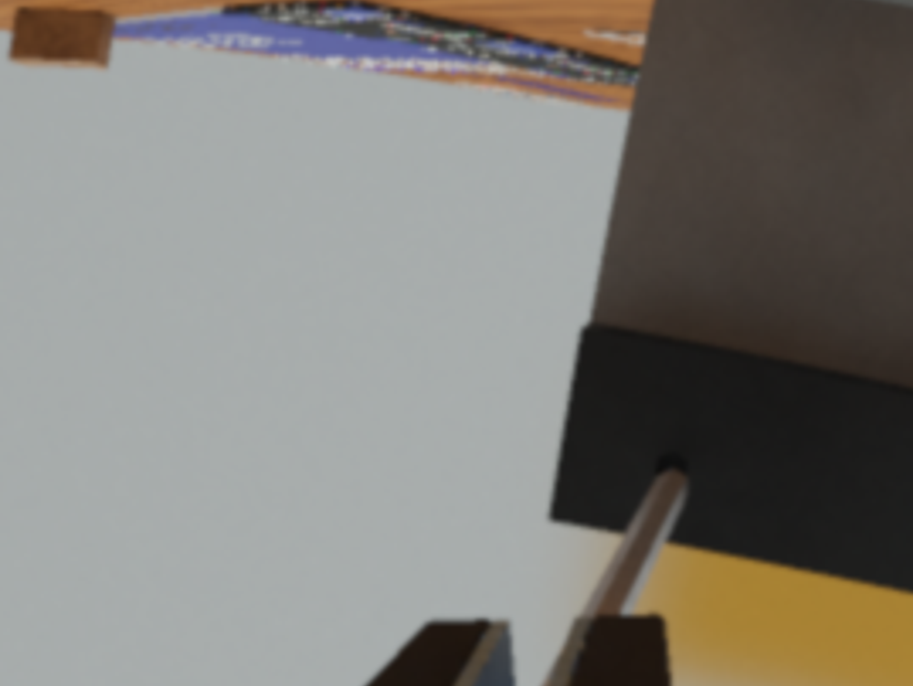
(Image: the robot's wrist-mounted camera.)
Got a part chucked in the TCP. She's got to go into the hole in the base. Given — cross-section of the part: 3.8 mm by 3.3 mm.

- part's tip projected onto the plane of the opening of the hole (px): x=677, y=470
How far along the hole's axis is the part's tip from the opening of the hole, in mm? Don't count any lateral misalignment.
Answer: Hard to tell from nearly end-on: about 0 to 14 mm. A side view would help.
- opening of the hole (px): x=671, y=468
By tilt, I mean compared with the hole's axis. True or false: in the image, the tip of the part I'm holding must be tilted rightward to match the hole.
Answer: False
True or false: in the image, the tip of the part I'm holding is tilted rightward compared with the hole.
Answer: True
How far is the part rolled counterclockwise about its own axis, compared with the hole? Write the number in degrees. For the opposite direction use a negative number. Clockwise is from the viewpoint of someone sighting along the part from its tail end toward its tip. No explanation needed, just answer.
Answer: 13
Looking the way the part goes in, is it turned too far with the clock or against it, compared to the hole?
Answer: Against it
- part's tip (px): x=673, y=484
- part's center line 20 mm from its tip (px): x=643, y=541
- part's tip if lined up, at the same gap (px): x=666, y=481
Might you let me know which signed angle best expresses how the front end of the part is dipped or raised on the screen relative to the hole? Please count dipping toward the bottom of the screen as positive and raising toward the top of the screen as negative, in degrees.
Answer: -4°
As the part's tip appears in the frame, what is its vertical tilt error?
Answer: Tip tilted up
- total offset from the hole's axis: 0.8 mm
